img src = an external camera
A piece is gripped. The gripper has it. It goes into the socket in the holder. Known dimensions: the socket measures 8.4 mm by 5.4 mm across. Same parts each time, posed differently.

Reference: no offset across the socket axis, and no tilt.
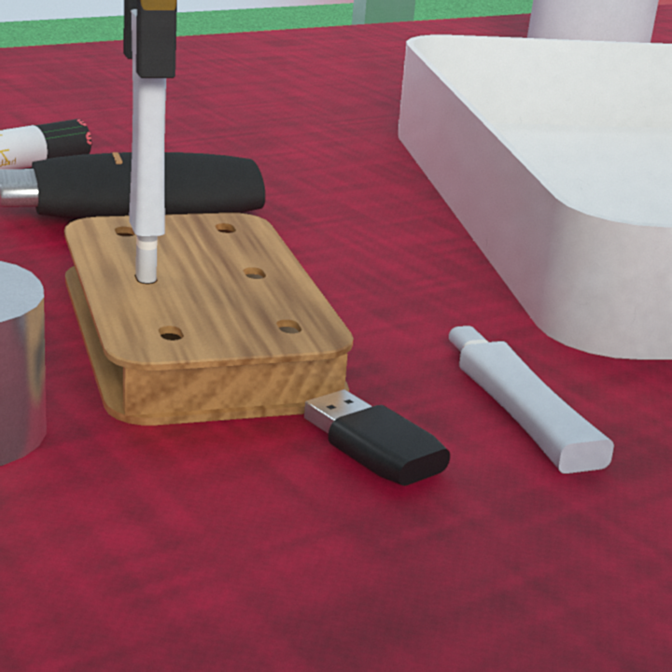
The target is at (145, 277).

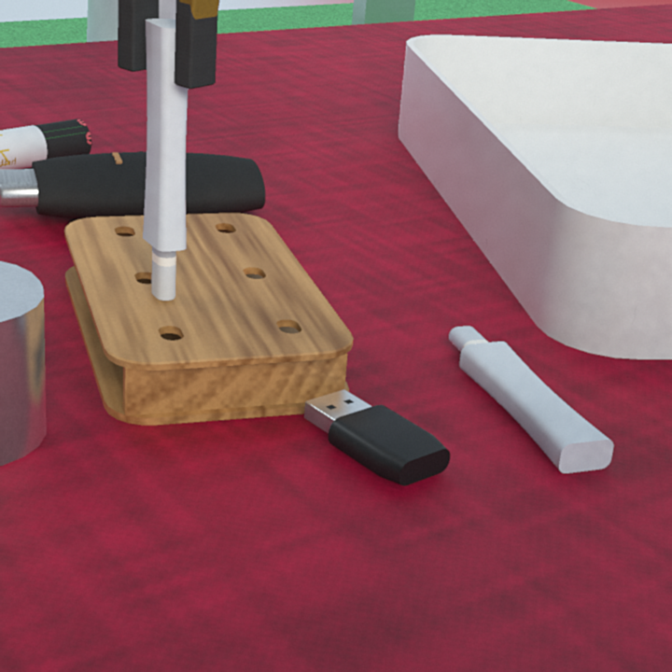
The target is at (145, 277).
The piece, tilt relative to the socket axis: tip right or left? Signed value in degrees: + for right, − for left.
0
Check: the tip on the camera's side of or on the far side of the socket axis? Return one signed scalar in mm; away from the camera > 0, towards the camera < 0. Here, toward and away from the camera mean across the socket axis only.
-12
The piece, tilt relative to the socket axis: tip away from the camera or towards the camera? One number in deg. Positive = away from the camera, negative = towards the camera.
-3
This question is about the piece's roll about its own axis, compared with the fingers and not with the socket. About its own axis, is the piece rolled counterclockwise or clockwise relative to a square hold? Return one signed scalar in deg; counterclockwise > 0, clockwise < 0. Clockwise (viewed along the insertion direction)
-22
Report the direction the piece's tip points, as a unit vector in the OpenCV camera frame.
[-0.06, 0.93, 0.37]

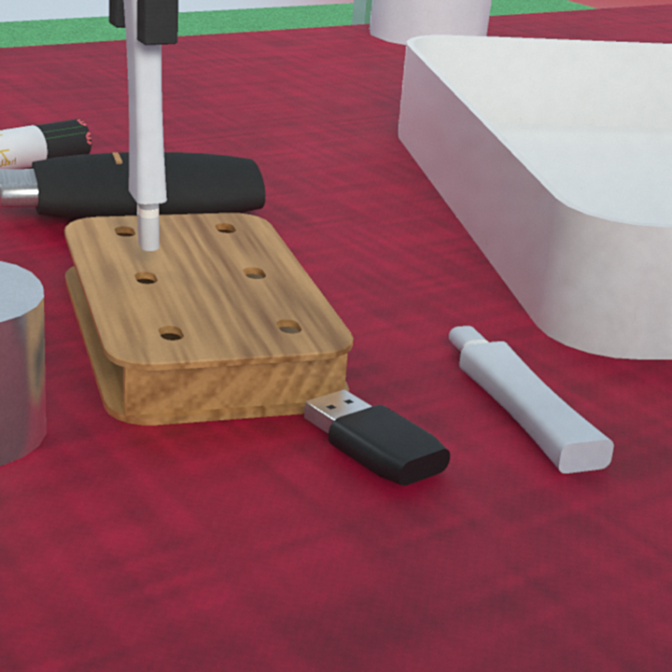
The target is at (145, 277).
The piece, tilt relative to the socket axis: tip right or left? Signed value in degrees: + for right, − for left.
2
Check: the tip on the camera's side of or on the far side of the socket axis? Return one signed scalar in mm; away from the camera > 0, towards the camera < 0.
5
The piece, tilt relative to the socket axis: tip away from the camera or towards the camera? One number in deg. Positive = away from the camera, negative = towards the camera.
0
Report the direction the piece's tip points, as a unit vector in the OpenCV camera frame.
[-0.04, 0.91, 0.42]

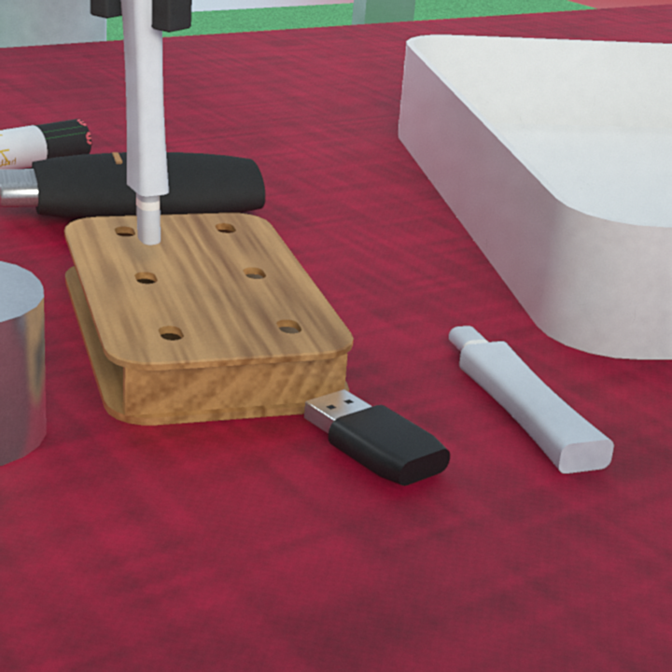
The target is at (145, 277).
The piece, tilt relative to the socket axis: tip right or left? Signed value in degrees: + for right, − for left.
3
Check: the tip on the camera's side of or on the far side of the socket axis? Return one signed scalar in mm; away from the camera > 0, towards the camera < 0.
-1
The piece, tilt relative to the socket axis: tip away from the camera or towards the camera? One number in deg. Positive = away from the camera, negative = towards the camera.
-1
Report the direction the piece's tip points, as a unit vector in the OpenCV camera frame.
[-0.03, 0.91, 0.40]

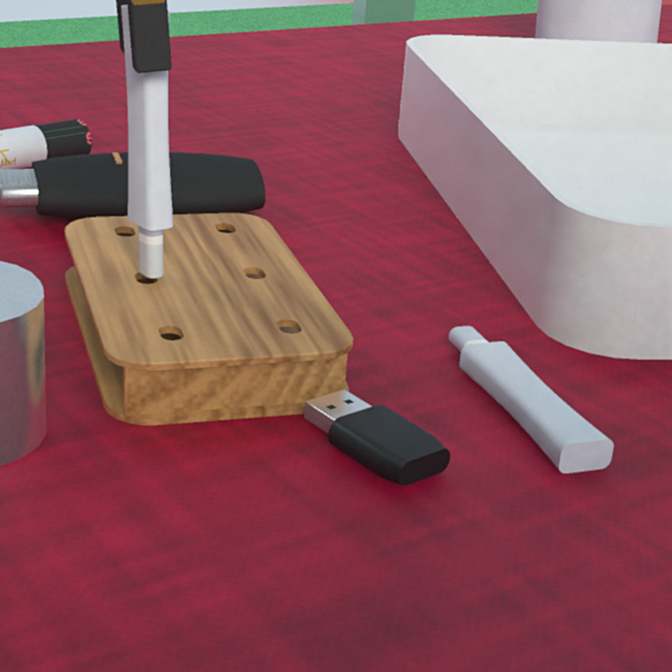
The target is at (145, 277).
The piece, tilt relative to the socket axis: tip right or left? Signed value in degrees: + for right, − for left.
2
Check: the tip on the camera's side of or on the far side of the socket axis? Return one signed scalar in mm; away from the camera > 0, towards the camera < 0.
0
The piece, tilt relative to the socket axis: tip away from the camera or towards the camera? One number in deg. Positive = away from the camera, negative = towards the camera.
-2
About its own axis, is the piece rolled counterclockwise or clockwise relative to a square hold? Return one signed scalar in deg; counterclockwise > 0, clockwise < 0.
18
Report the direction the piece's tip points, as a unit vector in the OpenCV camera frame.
[-0.03, 0.92, 0.38]

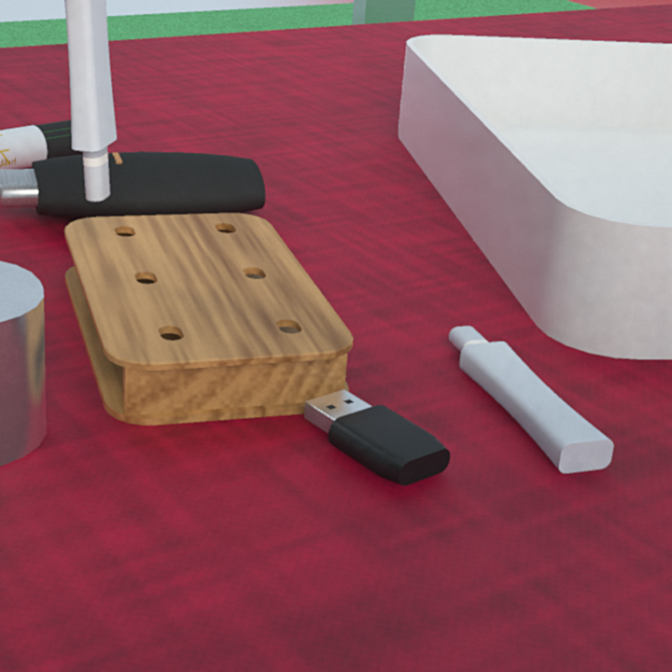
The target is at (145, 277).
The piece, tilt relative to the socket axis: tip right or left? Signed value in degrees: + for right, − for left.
3
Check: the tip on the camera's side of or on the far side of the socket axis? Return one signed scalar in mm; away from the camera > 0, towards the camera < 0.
2
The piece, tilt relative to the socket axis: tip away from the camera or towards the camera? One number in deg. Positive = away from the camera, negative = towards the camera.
0
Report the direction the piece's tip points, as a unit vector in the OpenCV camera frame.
[-0.01, 0.91, 0.42]

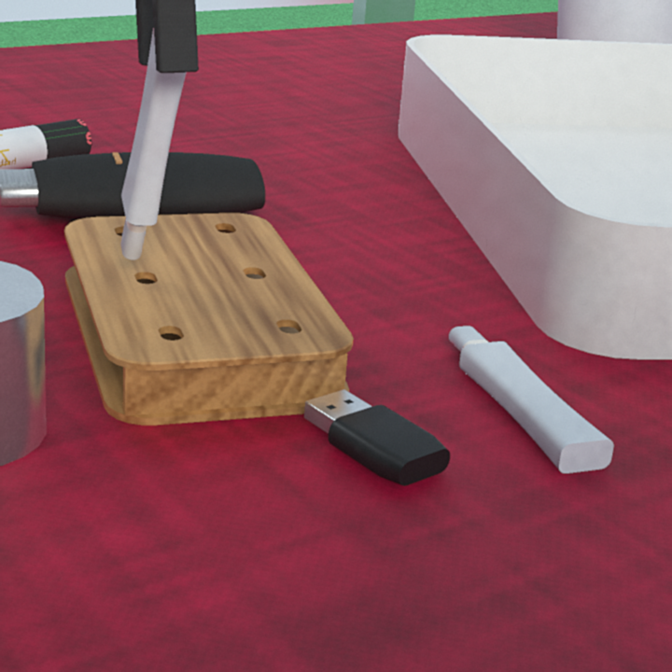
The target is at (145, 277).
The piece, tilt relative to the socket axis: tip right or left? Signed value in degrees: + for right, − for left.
-8
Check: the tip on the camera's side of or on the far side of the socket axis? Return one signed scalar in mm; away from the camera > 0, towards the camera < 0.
0
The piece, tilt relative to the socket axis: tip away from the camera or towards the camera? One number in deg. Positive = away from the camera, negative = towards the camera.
19
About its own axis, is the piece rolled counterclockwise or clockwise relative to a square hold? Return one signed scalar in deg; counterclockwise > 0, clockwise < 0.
2
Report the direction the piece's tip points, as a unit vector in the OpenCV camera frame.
[-0.25, 0.72, 0.65]

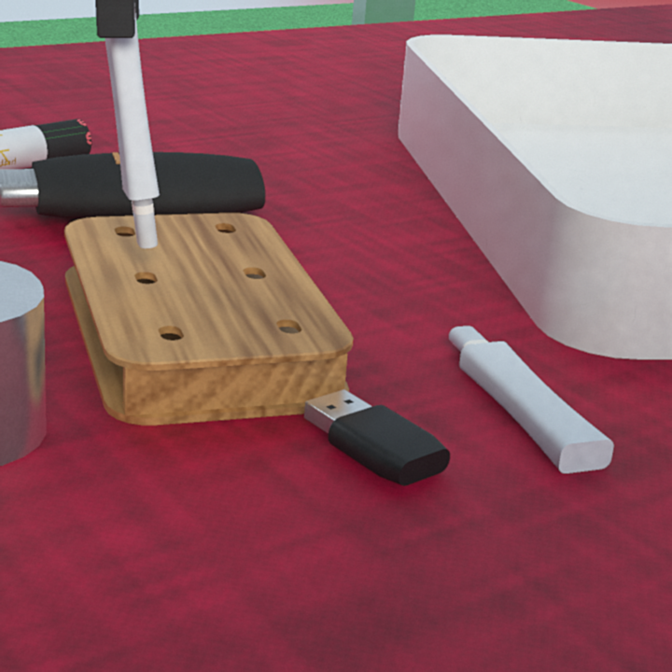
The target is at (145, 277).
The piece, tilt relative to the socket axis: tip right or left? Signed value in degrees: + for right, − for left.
8
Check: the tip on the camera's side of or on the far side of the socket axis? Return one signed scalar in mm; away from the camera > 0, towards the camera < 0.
0
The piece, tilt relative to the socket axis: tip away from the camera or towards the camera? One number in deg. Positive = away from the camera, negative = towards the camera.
-2
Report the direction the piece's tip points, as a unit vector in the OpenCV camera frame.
[0.06, 0.92, 0.40]
